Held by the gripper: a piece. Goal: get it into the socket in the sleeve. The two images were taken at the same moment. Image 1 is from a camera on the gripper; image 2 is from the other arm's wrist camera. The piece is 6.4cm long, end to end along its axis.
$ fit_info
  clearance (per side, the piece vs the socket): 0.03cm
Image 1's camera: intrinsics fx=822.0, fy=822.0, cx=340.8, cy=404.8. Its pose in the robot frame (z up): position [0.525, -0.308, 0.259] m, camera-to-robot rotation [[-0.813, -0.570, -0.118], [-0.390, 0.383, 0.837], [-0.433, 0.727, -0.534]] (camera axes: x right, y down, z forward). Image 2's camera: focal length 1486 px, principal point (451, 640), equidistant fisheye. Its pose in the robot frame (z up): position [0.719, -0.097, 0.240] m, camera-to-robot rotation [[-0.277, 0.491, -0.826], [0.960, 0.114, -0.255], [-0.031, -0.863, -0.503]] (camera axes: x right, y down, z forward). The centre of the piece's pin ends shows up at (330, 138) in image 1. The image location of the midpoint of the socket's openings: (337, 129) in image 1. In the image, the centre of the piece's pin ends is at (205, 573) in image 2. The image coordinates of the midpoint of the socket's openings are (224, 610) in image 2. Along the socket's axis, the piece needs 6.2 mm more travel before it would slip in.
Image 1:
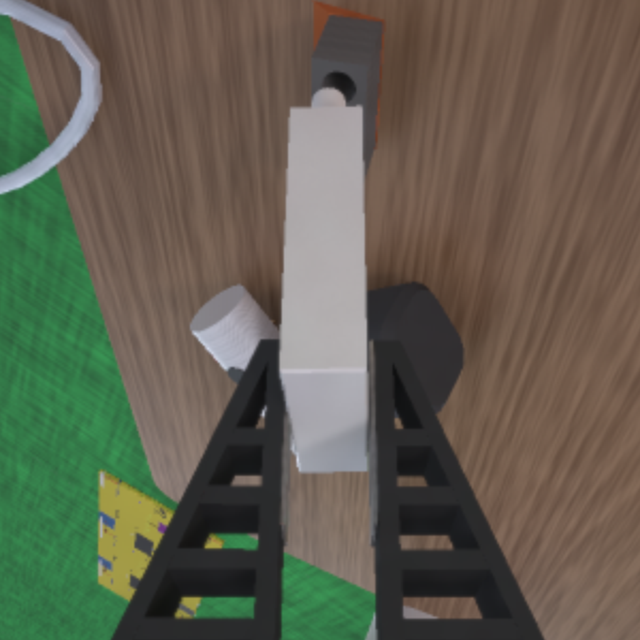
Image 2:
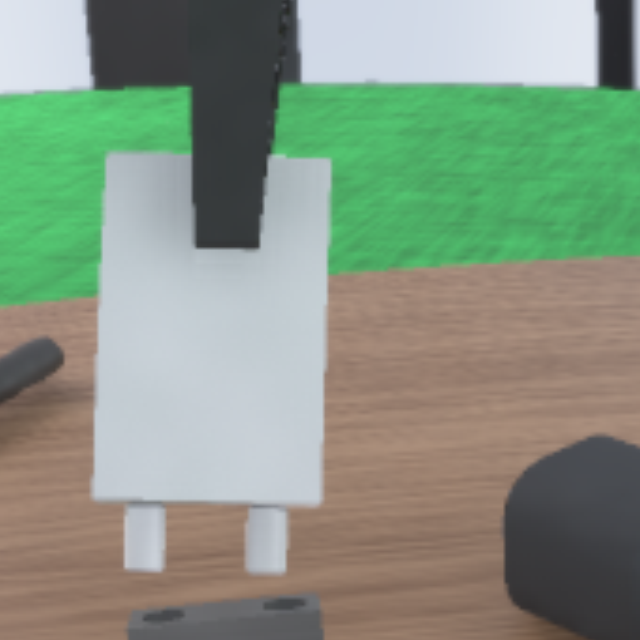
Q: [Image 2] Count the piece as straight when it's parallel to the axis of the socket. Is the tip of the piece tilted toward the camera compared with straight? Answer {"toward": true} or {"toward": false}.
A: {"toward": true}
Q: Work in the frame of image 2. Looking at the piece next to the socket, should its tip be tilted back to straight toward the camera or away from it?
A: Its tip should be tilted back away from the camera.
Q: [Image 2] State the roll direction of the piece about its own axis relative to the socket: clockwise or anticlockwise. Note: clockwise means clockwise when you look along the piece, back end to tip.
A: Anticlockwise
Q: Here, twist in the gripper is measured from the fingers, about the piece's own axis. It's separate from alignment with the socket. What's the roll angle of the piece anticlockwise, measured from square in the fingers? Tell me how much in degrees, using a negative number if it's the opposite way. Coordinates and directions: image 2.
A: 3
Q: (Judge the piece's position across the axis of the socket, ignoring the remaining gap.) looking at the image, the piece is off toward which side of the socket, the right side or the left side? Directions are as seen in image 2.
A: the left side
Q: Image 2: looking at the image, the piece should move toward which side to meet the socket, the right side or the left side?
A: the right side
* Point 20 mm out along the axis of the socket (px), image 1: (315, 192)
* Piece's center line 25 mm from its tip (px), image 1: (330, 236)
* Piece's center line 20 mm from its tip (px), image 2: (208, 443)
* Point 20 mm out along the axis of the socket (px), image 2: (210, 483)
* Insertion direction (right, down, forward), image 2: [0.06, 0.95, 0.29]
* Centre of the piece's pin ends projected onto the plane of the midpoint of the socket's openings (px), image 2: (209, 611)
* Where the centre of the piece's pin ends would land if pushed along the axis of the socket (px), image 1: (337, 119)
